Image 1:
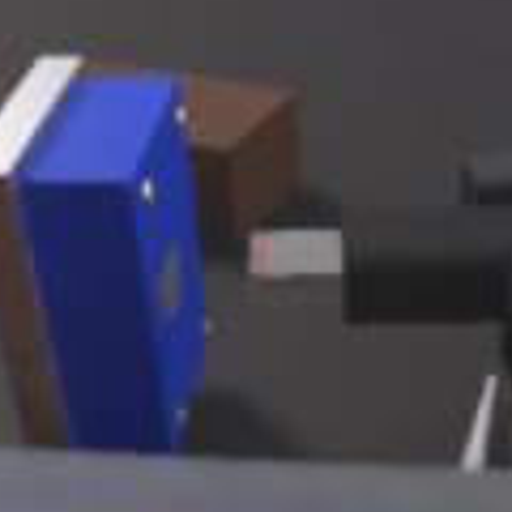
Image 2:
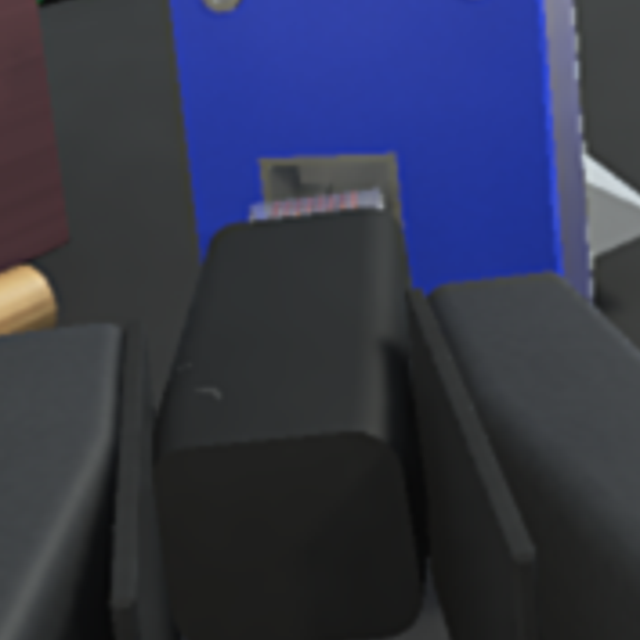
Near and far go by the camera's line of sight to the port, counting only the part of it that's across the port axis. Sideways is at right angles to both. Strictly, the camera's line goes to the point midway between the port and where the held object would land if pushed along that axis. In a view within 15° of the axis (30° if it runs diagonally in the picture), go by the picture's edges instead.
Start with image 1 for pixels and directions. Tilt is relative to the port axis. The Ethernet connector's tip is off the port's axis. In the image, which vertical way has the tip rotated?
Down

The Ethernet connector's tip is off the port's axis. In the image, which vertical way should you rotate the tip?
Up

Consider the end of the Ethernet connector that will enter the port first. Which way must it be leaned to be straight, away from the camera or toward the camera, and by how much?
Away from the camera, 5.6°

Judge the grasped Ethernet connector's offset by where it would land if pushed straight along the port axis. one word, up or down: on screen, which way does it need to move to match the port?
down

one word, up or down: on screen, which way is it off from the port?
up
